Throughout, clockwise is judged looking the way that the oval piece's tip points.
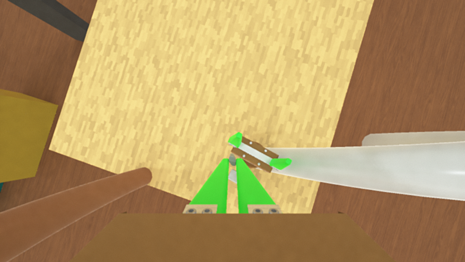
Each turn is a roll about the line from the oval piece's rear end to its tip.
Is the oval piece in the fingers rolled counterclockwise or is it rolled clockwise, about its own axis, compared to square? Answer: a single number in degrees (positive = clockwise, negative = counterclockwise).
-24
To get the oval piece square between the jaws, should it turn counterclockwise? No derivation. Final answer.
no
